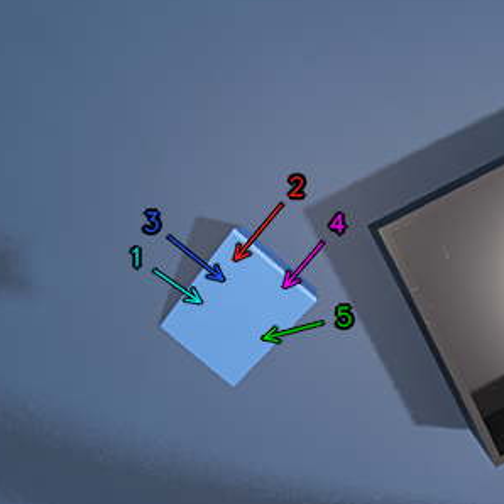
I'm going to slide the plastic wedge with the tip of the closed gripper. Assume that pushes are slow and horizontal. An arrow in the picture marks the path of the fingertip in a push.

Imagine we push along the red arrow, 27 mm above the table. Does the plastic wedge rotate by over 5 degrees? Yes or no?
Yes
